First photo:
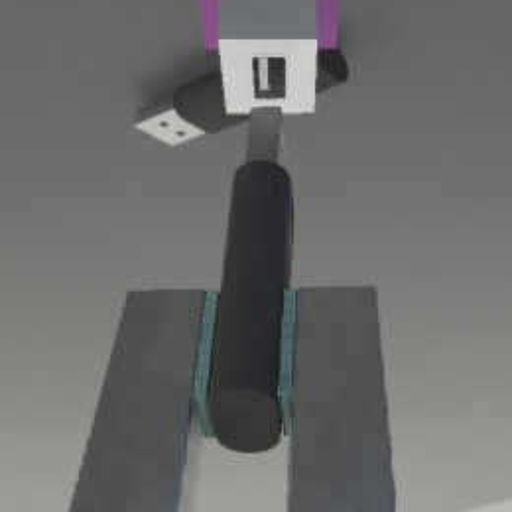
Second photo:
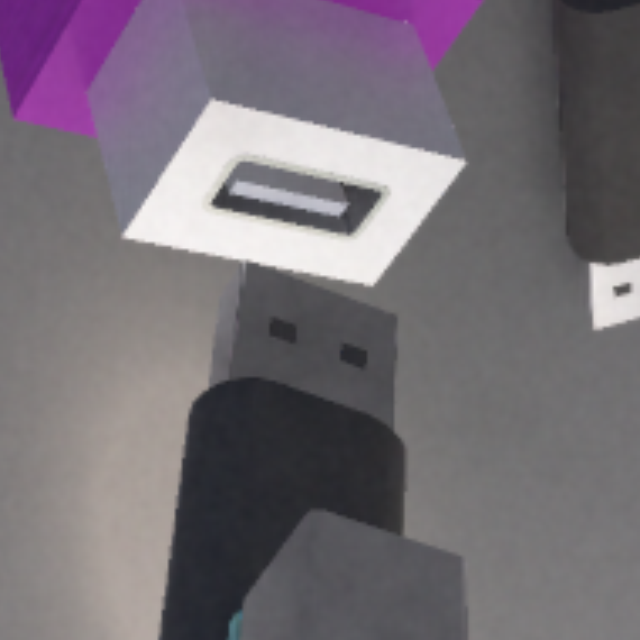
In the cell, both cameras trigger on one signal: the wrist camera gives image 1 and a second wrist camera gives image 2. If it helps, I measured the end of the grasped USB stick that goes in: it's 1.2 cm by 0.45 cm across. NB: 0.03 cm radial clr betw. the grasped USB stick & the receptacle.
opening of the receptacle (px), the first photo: (269, 78)
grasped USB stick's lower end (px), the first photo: (269, 135)
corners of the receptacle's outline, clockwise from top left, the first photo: (251, 56), (285, 56), (285, 98), (254, 98)
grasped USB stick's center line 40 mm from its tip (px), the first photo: (250, 366)
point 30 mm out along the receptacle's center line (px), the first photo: (269, 258)
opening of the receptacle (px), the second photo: (297, 198)
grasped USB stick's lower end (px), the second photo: (309, 305)
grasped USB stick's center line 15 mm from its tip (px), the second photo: (296, 465)
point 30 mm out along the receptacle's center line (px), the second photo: (402, 524)
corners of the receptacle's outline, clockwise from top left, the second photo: (239, 158), (384, 191), (352, 235), (207, 205)
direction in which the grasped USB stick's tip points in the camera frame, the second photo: [-0.02, -0.70, 0.72]
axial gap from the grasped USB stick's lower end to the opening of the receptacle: 11.1 mm
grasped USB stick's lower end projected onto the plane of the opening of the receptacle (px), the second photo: (274, 192)
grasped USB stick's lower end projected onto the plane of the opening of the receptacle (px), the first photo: (269, 71)
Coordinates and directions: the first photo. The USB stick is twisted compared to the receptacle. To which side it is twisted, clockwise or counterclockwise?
Counterclockwise
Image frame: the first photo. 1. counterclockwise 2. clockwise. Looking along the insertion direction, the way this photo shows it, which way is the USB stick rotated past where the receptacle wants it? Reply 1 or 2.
1
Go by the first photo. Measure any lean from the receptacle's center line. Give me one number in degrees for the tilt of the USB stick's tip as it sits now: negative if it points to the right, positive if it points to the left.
-3.3°
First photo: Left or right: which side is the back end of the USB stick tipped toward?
Left
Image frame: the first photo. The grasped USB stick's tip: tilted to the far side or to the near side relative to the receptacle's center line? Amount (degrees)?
far side, 17.4°
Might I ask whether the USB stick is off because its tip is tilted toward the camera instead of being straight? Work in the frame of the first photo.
No
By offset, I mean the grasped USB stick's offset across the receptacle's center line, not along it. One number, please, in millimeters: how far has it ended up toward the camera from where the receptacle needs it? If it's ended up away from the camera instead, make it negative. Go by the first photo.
+2.0 mm
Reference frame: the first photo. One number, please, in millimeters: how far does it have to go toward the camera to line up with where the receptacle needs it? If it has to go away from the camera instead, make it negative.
-2.0 mm
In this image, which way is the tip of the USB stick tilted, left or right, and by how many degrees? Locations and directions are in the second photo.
Right, 15.2 degrees
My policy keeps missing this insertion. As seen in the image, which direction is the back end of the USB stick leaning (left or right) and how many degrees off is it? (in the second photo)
Left, 15.2 degrees
